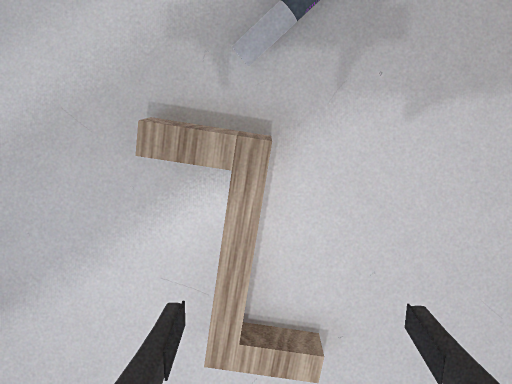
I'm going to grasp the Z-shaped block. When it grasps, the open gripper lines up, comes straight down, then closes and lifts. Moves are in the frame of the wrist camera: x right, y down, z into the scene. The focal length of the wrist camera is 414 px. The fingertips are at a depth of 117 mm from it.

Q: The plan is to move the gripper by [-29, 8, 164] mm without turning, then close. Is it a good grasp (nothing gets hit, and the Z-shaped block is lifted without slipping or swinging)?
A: Yes.

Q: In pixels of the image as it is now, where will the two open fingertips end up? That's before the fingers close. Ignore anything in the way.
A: [183, 254] and [274, 255]

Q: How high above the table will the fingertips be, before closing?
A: 20 mm
